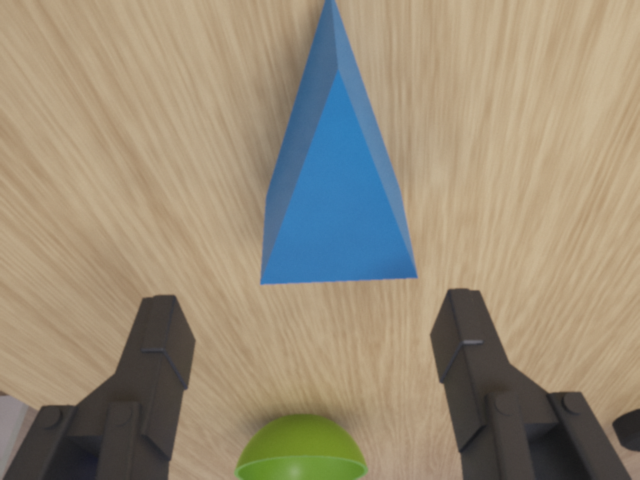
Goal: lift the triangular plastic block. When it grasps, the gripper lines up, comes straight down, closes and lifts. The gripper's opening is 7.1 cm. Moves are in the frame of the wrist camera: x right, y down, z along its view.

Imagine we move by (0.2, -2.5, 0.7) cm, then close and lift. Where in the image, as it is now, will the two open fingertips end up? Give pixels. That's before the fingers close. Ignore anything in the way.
(202, 229) and (438, 225)

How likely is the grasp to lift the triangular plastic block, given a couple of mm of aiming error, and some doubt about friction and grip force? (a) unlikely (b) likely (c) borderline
c
